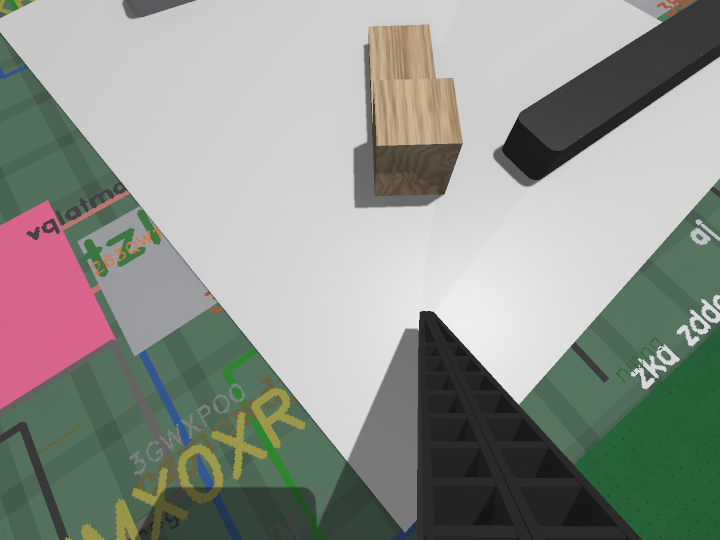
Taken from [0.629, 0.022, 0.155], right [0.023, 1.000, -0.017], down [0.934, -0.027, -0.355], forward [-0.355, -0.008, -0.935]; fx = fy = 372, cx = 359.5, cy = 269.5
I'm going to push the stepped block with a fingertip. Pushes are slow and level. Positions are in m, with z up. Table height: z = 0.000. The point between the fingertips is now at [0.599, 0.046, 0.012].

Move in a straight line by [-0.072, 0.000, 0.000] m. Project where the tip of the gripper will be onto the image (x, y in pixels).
[412, 170]

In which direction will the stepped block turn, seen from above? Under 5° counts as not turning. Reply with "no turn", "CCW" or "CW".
no turn
